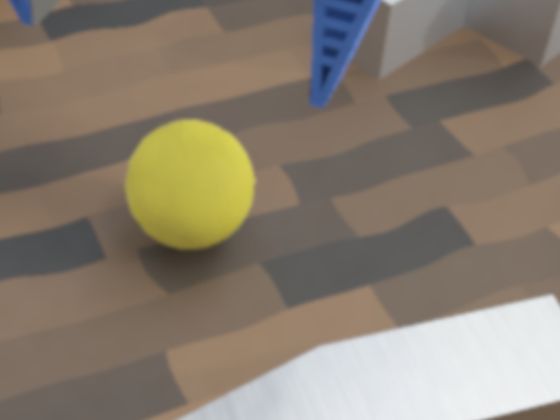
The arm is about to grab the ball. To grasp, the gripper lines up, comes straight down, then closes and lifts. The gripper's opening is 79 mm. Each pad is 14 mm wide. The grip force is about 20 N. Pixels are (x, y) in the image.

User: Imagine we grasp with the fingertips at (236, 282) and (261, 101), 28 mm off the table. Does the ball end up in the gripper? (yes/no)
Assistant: no
